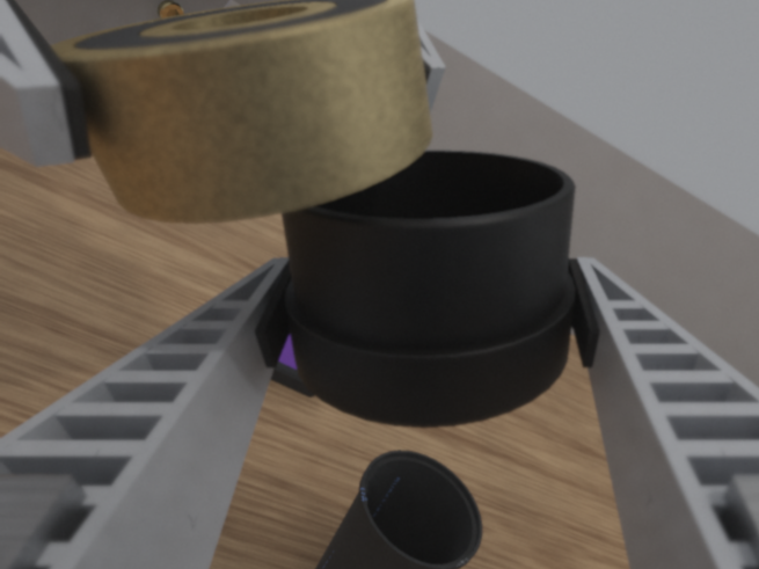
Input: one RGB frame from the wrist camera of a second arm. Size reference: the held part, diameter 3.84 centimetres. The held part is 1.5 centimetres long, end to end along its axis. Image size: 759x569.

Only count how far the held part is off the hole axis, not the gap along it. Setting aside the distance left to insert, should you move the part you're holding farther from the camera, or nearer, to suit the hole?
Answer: Farther
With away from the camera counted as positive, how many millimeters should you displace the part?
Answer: 4.6 mm
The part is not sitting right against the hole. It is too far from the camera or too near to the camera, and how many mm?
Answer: Too near to the camera, by 4.6 mm.
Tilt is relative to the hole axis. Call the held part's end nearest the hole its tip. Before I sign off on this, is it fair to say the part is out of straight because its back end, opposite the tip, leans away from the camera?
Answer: No
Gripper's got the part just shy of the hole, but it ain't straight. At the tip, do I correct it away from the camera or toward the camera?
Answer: Toward
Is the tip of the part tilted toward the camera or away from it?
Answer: away
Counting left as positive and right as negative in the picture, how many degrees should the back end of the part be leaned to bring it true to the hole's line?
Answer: -7°
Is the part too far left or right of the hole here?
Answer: left
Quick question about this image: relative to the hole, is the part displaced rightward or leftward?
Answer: It's displaced leftward.
